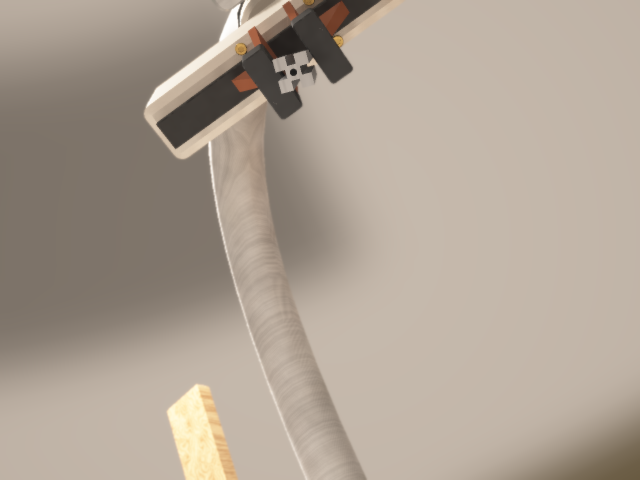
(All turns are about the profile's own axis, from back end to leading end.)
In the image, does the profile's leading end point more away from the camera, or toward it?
toward
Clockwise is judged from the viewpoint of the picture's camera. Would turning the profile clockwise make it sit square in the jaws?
no
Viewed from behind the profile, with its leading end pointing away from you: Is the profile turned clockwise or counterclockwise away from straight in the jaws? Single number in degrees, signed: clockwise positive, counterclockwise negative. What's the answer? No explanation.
-20.1
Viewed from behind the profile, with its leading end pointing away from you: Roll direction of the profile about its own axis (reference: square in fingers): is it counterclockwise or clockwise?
counterclockwise
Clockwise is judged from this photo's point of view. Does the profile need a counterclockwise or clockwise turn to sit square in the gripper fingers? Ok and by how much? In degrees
counterclockwise, 20.1°
